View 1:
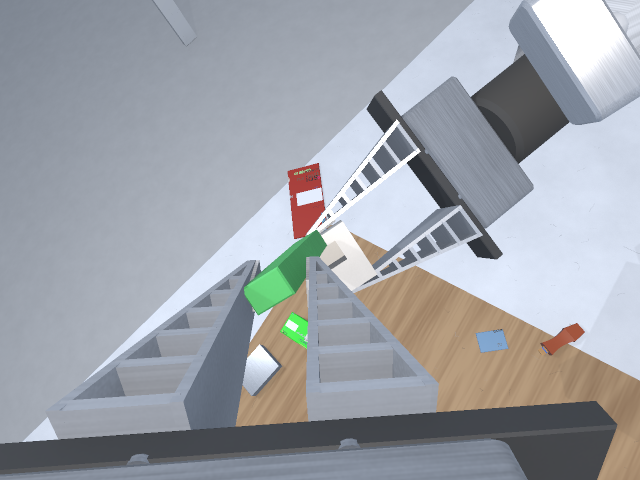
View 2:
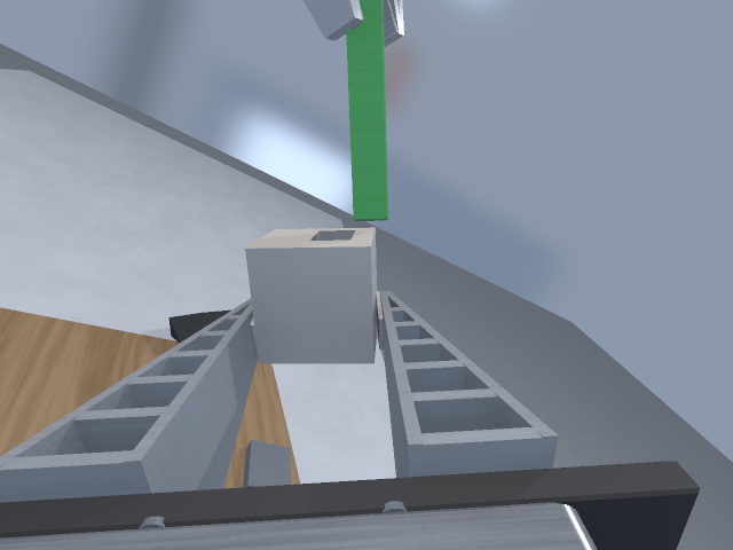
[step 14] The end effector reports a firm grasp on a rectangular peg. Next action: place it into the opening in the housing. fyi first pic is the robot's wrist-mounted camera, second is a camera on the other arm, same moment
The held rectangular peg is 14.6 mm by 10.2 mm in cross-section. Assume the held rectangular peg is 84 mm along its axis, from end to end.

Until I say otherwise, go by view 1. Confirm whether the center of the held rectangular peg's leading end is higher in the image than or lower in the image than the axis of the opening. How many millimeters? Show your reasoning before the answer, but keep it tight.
Tip at [310, 244], opening at [328, 258]
Gap along the axis ≈ 3.8 mm
Pushed straight in, it lands at [311, 243]
Its miss has a component of 14.7 px toward the top of the picture
Scale that way ≈ 1.82 px/mm
Offset = 14.7 / 1.82 = 8.1 mm
=> 8.1 mm higher

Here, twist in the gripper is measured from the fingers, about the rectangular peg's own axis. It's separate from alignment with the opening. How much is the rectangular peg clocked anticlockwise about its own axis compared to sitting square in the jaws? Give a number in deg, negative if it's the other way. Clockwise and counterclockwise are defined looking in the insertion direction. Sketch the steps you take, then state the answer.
Across its tip, its midline runs from [306, 236] to [315, 251]
Square in the fingers, that would run from [310, 235] to [311, 252]
So it's rolled about 30° anticlockwise
=> +30

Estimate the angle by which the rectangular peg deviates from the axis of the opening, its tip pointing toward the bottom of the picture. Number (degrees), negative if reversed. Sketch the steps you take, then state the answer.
Tip at [310, 244]
50 mm back along its center line: [290, 266]
If it were straight, that would be at [305, 255]
The difference has a component of 11.5 px toward the bottom of the picture
At about 2.47 px/mm, that's 11.5 / 2.47 = 4.7 mm
Its back end leans asin(4.7 / 50) = 5° that way, so its tip points toward the top of the picture
=> -5

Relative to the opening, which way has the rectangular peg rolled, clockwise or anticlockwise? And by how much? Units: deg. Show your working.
Across its tip, its midline runs from [306, 236] to [315, 251]
Matched to the opening, that would run from [306, 237] to [315, 251]
So it's rolled about 1° clockwise
=> 1° clockwise

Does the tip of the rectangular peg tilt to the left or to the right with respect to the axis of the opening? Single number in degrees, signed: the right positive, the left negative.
+7

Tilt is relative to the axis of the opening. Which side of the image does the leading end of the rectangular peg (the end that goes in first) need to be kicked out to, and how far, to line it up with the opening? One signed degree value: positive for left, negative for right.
7°
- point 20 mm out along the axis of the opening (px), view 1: [328, 263]
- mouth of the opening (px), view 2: [334, 235]
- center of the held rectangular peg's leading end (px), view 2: [372, 220]
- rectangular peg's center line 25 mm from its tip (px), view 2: [369, 139]
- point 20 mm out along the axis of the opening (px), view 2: [330, 169]
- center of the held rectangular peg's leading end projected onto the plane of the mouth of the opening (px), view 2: [372, 232]
